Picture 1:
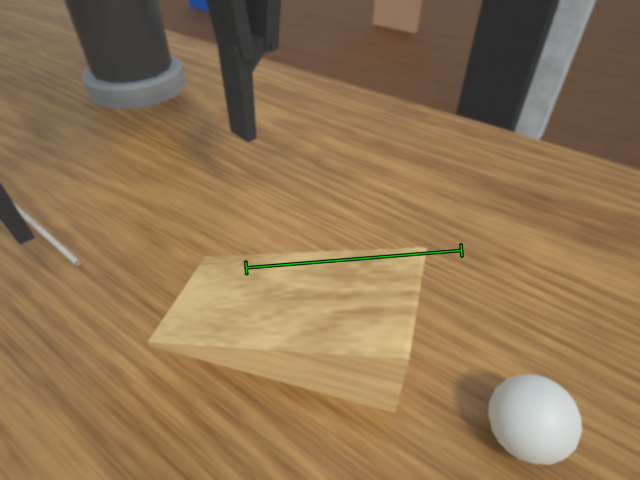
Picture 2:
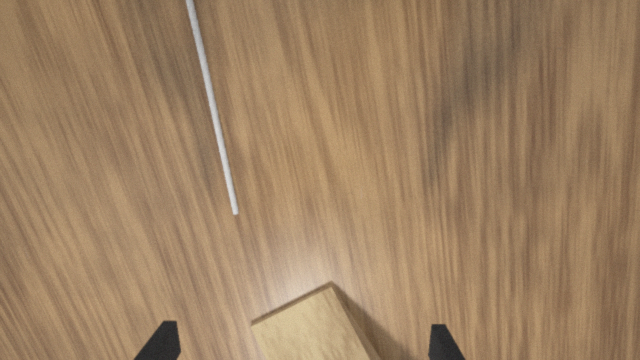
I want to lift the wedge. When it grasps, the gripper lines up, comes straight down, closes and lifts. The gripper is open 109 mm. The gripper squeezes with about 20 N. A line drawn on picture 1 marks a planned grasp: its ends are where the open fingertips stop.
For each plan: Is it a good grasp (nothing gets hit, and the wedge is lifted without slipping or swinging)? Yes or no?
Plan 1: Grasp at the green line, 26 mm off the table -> No
